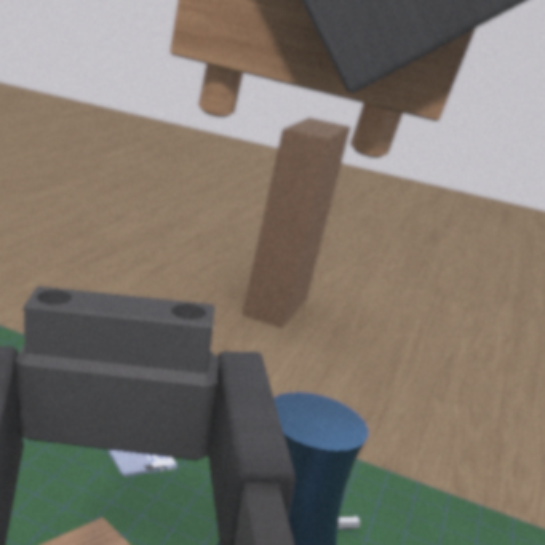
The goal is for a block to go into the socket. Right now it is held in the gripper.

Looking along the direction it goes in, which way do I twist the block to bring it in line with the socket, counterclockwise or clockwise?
Twist it 10° counterclockwise.
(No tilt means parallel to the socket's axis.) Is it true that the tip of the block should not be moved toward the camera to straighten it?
No
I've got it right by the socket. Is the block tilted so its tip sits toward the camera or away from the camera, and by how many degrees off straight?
Tip away from the camera, 9°
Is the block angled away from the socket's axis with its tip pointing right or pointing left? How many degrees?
6 degrees left
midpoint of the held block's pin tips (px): (290, 131)
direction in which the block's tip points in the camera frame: [-0.14, 0.79, 0.60]
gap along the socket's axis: 29.6 mm
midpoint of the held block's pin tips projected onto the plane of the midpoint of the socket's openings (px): (264, 319)
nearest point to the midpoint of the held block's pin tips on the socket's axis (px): (128, 118)
